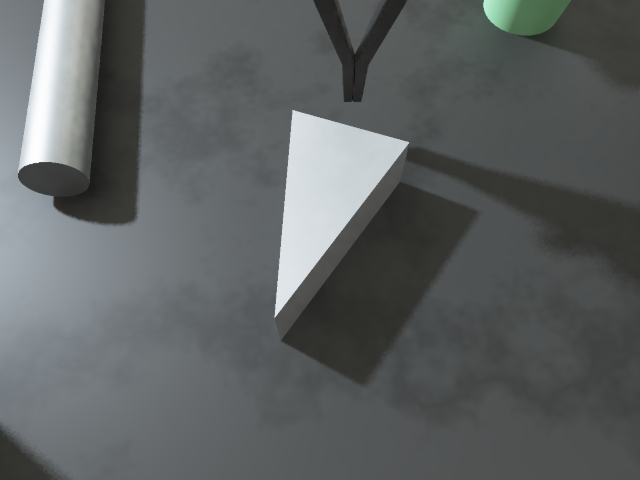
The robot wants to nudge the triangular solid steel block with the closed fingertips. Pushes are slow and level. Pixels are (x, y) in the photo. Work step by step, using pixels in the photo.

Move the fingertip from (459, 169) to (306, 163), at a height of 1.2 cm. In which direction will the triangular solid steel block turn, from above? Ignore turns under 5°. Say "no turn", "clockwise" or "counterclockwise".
Center of mass: (327, 202)
Looking along the push, its line passes 3.0 cm right of the center of mass.
Pushing on the right turns it counterclockwise.
Answer: counterclockwise
